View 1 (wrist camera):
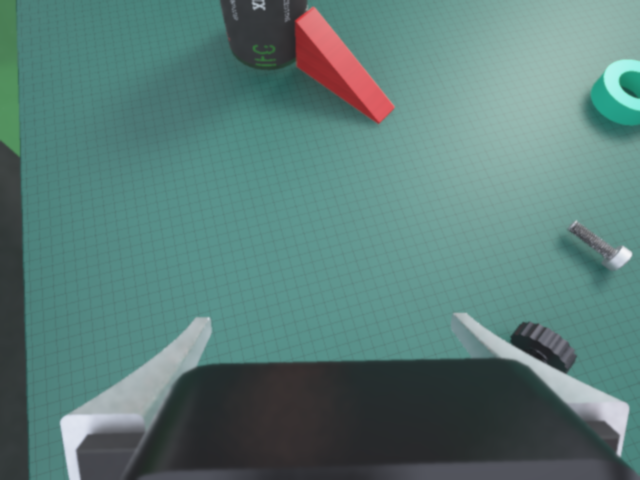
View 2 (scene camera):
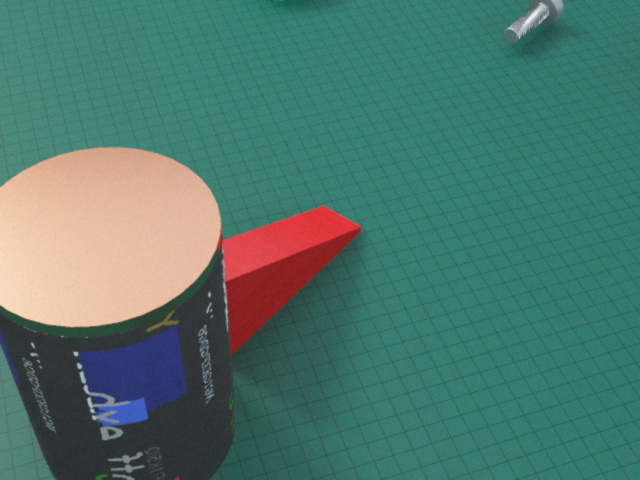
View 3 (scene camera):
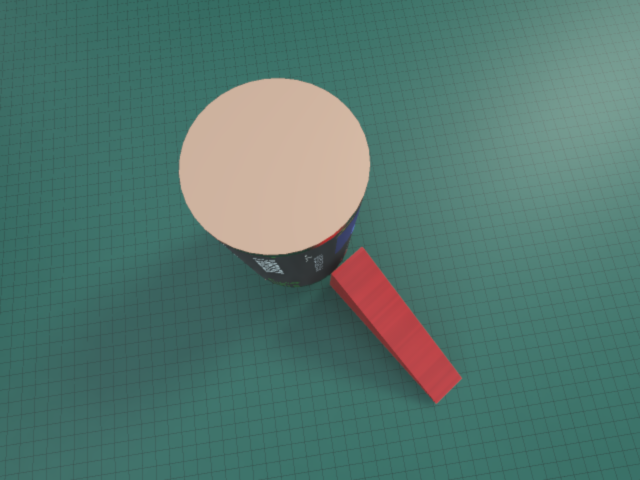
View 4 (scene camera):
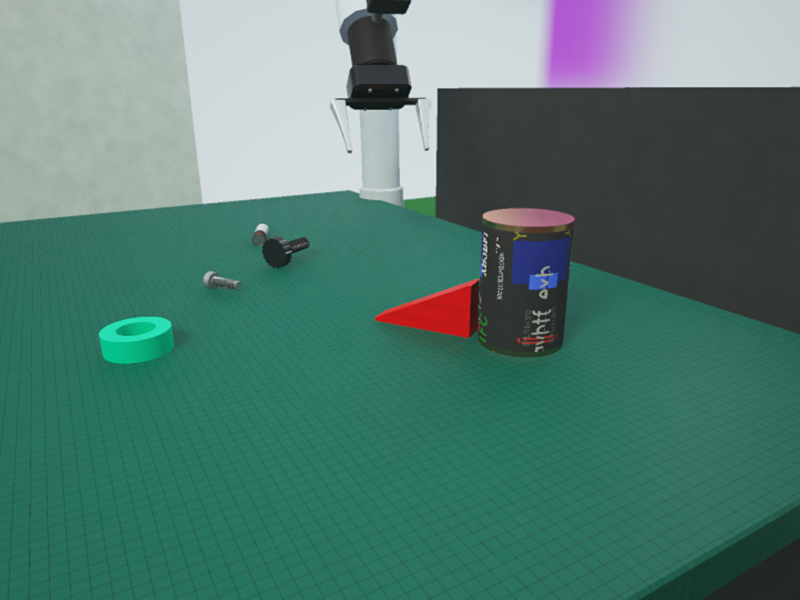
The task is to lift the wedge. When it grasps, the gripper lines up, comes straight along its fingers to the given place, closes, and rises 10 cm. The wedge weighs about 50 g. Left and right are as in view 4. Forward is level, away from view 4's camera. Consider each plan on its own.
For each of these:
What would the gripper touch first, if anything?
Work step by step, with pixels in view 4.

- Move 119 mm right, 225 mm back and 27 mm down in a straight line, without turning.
Path of the gripper's tip: [389, 151] to [517, 206]
Height above the table: 137 mm to 110 mm
Nothing is in the way.
Answer: Nothing

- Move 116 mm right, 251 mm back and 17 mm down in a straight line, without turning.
Path of the gripper's tip: [389, 151] to [519, 200]
Height above the table: 137 mm to 119 mm
Nothing is in the way.
Answer: Nothing
